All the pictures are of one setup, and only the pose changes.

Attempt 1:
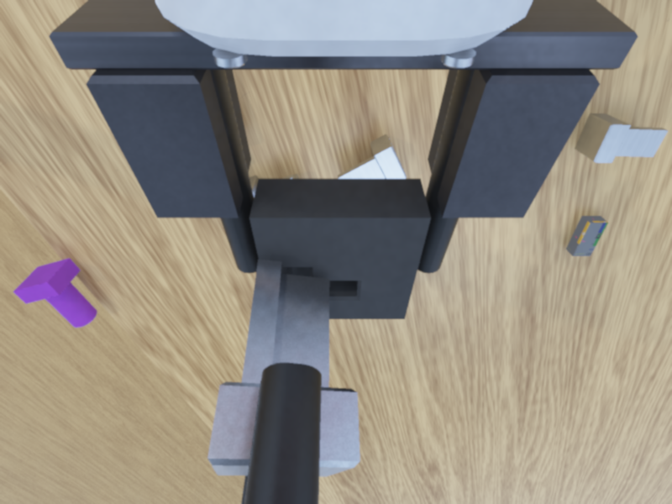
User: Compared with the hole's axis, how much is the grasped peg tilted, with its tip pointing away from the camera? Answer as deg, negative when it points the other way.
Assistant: -8.1
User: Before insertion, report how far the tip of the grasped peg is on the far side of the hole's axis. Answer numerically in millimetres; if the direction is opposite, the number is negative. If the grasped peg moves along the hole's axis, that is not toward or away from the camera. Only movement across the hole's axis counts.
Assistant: -6.0
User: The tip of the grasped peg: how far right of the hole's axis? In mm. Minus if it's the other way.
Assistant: -9.5
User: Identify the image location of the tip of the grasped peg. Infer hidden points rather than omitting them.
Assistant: (292, 282)

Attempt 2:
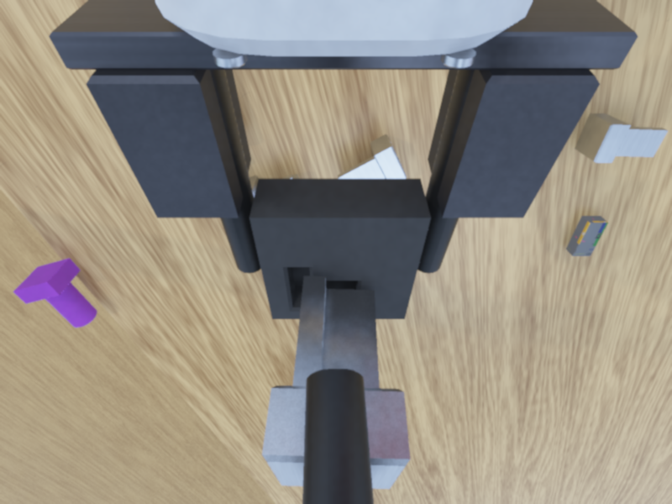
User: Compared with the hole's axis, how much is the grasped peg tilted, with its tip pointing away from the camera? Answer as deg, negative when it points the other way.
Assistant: -2.0
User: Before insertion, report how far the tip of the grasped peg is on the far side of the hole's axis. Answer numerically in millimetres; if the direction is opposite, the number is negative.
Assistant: 0.3
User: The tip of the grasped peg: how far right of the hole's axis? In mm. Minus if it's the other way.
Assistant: 4.8
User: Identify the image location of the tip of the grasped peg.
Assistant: (339, 296)

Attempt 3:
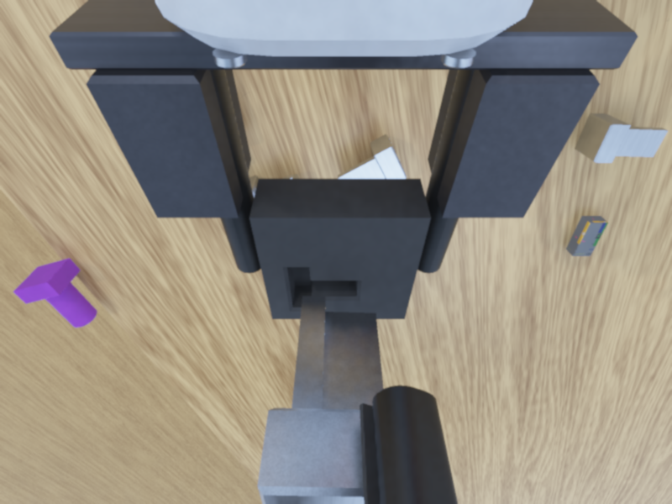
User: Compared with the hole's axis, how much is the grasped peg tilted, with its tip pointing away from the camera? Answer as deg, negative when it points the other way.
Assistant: 6.6
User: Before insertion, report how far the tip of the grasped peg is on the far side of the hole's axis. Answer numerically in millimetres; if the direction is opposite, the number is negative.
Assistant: -0.2
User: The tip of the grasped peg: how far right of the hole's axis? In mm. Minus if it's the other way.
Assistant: 4.6
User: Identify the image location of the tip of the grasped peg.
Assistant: (338, 321)

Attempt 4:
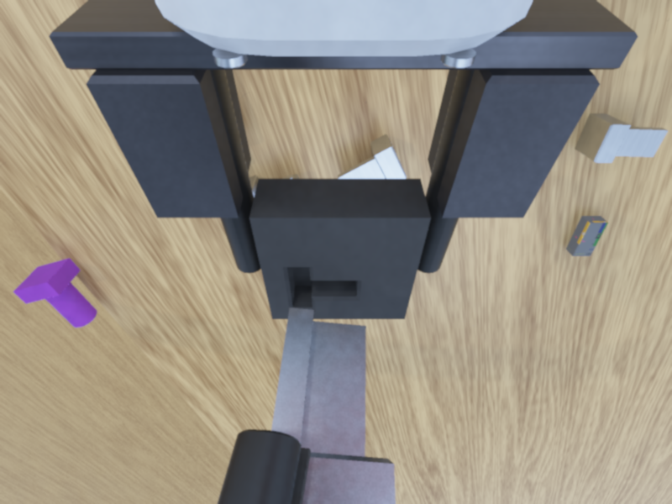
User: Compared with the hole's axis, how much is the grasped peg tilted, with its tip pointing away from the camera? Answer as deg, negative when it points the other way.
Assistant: -5.5
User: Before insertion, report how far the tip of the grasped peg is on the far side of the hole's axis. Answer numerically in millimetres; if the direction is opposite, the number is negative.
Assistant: -2.2
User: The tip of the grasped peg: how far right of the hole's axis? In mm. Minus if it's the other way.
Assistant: 1.2
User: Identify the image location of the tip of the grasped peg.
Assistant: (327, 328)
